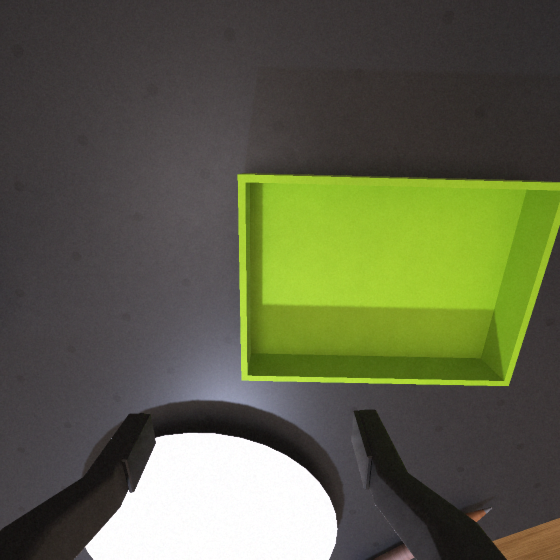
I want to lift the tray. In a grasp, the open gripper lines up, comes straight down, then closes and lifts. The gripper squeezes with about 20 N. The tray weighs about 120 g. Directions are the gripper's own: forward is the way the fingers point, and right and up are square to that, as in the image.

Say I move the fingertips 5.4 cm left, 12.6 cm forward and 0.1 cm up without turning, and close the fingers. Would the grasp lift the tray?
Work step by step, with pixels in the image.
Open fingertips: (142, 285) and (233, 283)
Their height above the table: 0.4 cm
Way in: a finger hits the tray at (240, 305).
Answer: No.
